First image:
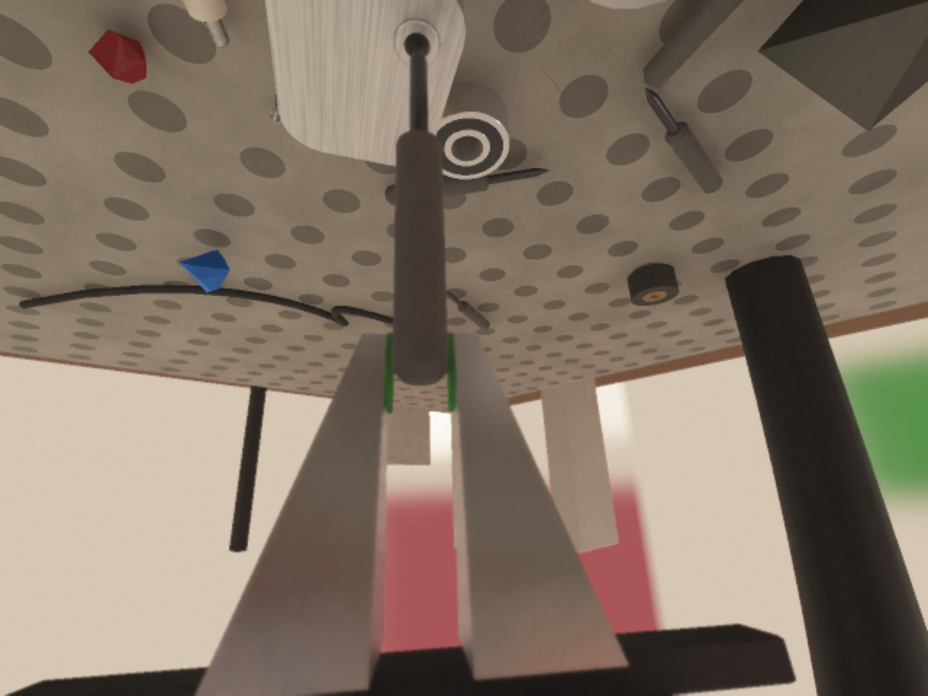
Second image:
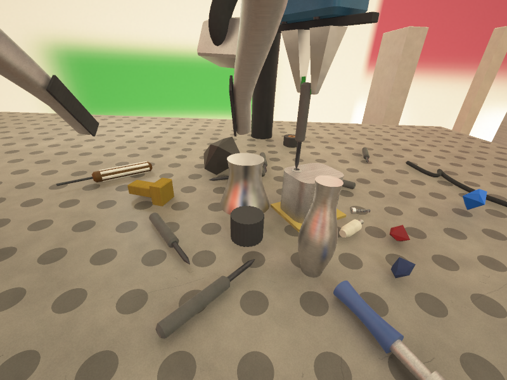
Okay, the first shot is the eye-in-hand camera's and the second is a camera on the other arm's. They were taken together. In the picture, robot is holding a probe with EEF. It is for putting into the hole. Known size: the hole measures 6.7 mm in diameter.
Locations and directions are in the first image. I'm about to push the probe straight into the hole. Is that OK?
Yes. It's lined up and straight, so slide it straight in.
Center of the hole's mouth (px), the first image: (417, 46)
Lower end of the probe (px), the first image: (418, 44)
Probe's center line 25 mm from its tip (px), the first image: (418, 119)
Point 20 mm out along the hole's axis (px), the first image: (417, 104)
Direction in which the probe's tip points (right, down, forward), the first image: [-0.04, -0.94, 0.33]
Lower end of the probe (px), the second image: (296, 169)
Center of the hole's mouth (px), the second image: (296, 169)
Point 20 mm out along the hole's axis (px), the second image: (298, 152)
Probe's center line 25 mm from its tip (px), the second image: (298, 147)
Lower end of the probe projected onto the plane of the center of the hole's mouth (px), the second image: (296, 169)
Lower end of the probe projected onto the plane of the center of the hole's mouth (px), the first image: (418, 44)
